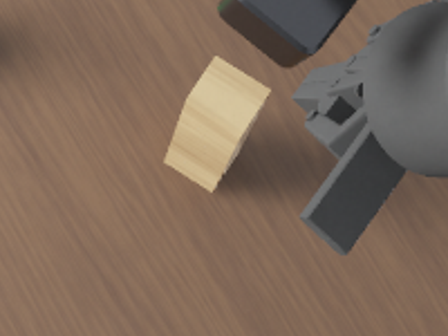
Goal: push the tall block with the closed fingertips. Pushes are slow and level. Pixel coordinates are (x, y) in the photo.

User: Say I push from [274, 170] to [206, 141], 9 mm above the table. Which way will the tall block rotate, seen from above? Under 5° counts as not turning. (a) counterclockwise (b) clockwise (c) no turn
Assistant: a
